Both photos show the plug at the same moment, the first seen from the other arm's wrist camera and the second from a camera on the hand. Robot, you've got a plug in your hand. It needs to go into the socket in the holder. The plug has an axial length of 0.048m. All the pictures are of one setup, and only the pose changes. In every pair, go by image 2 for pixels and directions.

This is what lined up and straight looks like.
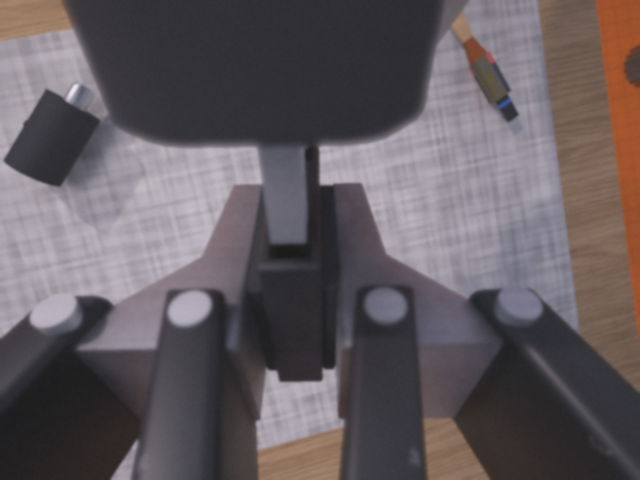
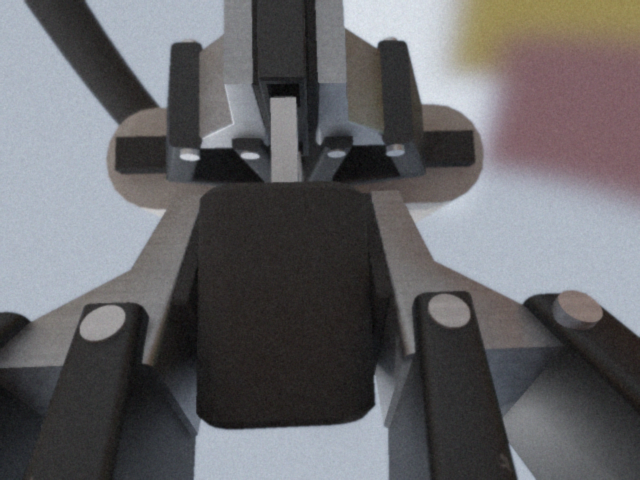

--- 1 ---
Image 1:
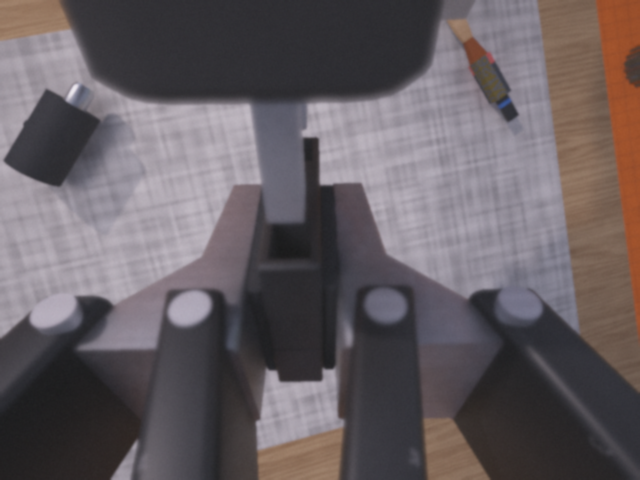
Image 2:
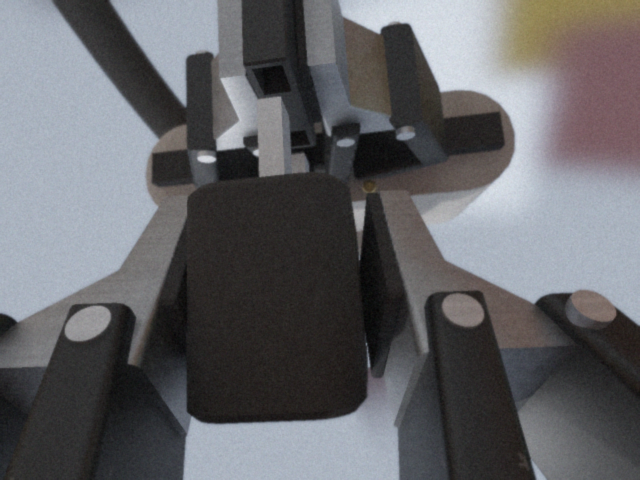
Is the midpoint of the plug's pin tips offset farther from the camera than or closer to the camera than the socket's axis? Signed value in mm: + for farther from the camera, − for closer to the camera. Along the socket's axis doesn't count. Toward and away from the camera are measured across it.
0.0

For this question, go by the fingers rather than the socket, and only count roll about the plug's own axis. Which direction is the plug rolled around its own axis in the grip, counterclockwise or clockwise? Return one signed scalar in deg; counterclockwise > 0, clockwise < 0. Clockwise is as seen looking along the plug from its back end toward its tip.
+9
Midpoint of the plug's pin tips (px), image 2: [287, 135]
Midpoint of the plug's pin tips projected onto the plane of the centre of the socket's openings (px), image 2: [286, 114]
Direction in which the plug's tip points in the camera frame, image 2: [-0.07, -0.98, 0.19]
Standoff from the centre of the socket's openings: 4.7 mm

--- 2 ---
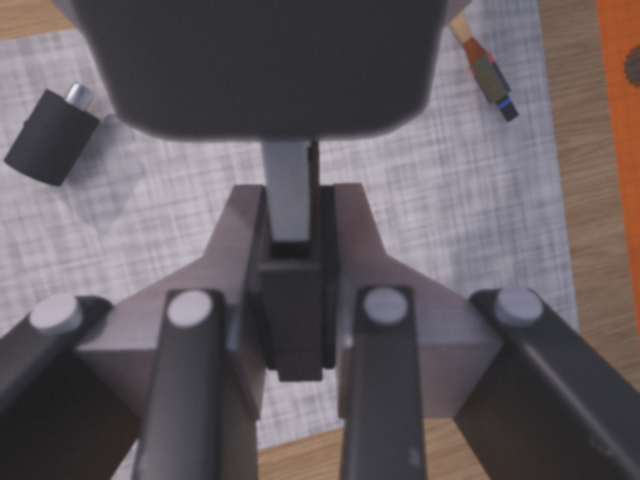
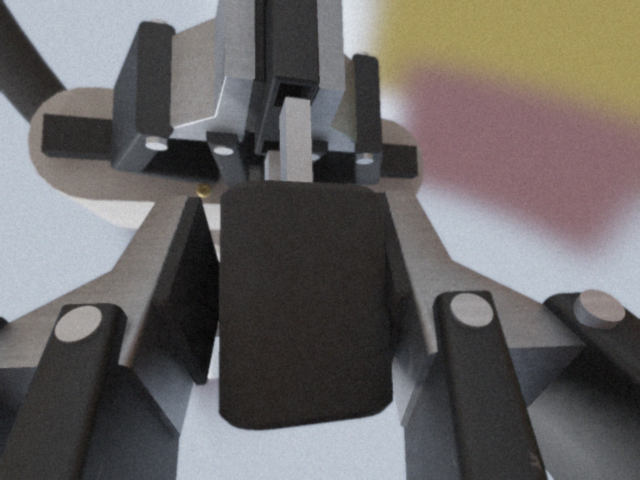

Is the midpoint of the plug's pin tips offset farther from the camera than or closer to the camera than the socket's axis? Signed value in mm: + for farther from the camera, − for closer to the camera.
-0.2

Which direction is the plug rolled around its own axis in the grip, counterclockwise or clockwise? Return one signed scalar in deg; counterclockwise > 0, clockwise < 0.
-14
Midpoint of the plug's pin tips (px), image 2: [283, 133]
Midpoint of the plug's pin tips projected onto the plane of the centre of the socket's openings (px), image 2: [283, 125]
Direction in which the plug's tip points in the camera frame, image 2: [-0.03, -0.99, 0.15]
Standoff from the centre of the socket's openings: 1.7 mm

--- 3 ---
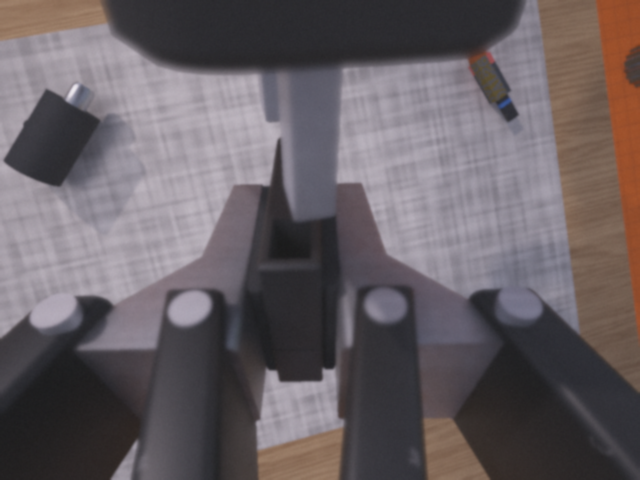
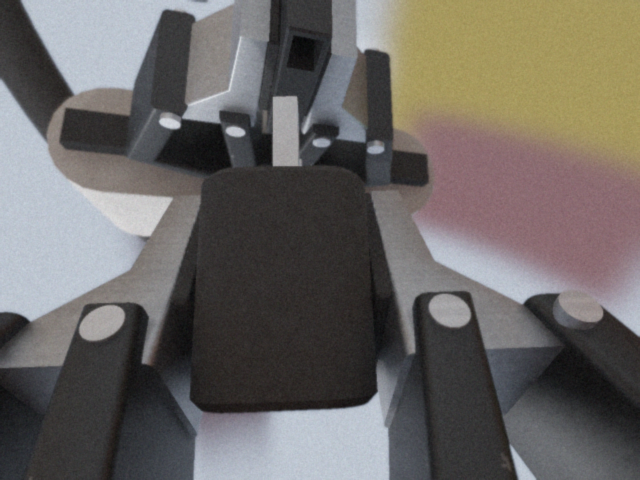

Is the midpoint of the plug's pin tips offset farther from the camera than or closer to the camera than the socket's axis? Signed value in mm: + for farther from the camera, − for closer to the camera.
+3.5

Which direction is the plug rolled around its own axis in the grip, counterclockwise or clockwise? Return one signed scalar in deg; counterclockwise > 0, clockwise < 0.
0
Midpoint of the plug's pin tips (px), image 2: [290, 138]
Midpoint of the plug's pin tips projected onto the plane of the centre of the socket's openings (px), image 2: [290, 105]
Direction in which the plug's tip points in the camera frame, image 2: [-0.03, -0.97, 0.25]
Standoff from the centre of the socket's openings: 7.8 mm

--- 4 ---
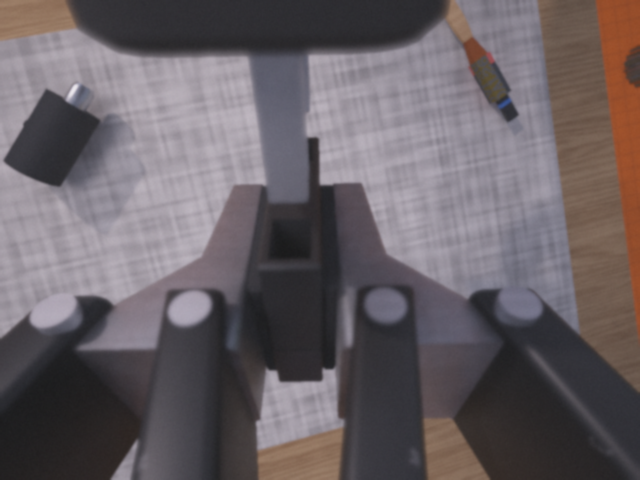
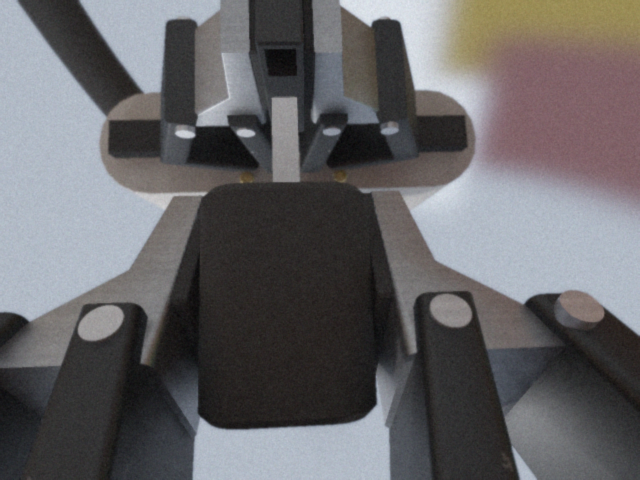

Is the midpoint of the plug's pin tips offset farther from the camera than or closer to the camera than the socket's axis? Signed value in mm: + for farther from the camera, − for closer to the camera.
+0.1

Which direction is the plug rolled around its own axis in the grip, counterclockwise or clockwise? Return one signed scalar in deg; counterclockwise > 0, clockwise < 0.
-1
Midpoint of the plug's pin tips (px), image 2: [288, 133]
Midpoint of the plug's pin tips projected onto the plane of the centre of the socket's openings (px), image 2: [287, 98]
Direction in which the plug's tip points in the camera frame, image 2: [-0.03, -0.99, 0.15]
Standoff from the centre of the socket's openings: 7.5 mm
